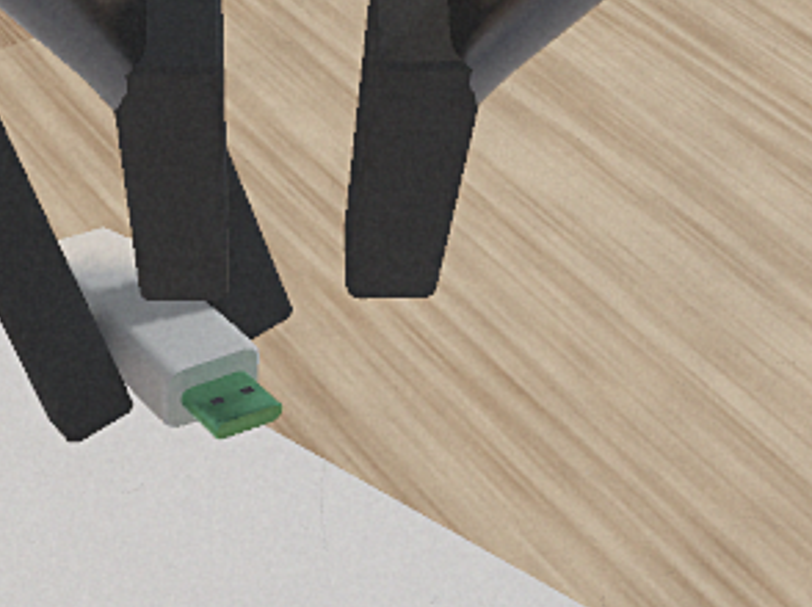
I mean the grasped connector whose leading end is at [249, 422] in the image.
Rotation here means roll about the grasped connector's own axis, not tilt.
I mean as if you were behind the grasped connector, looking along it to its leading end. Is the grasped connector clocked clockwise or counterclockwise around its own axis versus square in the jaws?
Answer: counterclockwise
